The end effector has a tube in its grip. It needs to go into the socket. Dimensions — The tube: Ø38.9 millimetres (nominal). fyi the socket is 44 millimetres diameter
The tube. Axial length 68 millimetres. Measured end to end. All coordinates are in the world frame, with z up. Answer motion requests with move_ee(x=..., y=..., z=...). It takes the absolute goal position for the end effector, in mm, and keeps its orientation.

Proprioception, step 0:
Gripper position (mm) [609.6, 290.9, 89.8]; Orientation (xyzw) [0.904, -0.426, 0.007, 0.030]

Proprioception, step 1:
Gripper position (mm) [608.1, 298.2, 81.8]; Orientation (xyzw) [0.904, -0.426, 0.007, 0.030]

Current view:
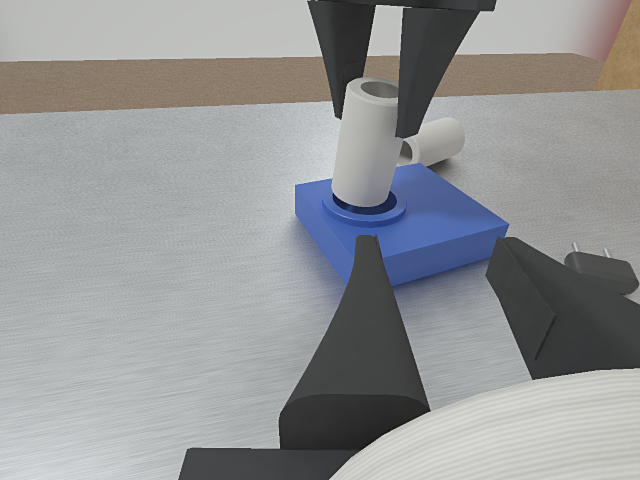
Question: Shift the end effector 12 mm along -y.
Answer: move_ee(x=608.1, y=286.2, z=81.8)
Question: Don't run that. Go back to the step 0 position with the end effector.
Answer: move_ee(x=609.6, y=290.9, z=89.8)
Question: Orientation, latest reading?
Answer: [0.904, -0.426, 0.007, 0.030]
